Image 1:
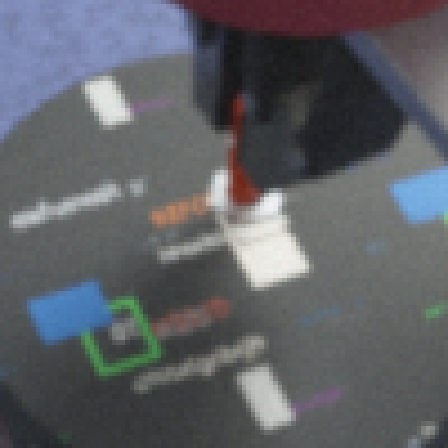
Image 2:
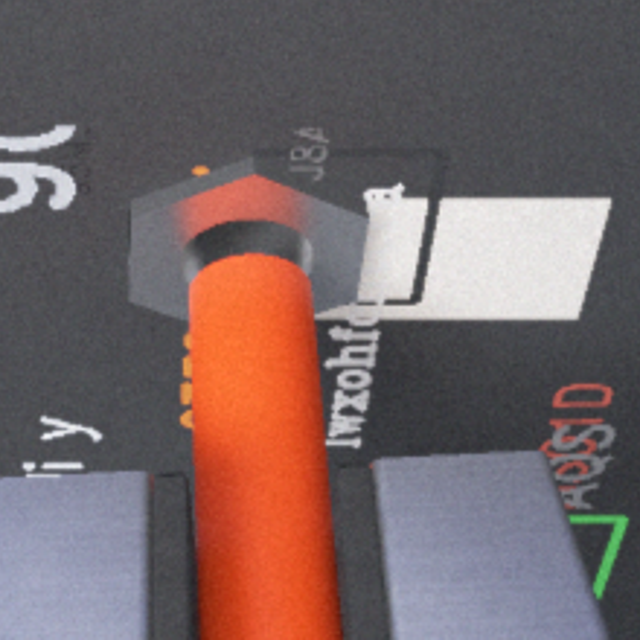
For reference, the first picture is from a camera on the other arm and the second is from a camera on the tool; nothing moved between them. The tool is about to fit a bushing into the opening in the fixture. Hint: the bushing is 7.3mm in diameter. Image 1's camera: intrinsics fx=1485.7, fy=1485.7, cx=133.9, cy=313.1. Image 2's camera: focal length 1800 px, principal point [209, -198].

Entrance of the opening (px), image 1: [246, 193]
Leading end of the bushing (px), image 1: [242, 191]
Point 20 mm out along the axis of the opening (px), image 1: [254, 129]
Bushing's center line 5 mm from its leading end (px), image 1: [244, 176]
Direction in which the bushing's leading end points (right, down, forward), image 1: [-0.02, 0.56, 0.83]
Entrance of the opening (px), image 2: [247, 261]
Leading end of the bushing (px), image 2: [250, 292]
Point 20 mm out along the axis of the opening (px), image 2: [265, 588]
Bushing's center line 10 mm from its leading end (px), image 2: [259, 446]
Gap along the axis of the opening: 1 mm
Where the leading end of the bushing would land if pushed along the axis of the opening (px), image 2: [249, 272]
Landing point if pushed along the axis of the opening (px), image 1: [241, 195]
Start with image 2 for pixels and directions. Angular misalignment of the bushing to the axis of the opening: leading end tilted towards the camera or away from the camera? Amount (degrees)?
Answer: 0°
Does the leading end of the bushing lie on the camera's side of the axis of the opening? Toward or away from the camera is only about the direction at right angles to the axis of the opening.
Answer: No
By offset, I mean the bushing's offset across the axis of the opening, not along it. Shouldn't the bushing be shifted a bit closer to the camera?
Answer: Yes
